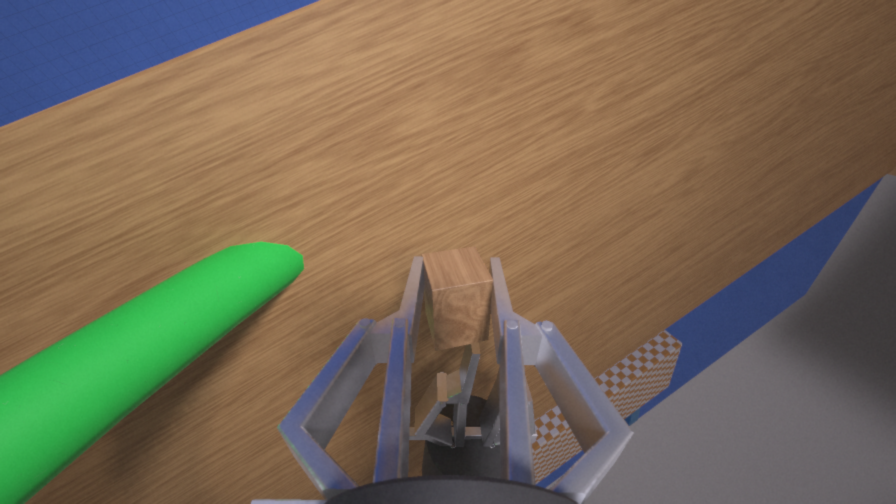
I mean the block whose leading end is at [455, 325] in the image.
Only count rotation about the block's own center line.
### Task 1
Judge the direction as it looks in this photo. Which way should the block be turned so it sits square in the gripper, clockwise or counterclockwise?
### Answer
Clockwise
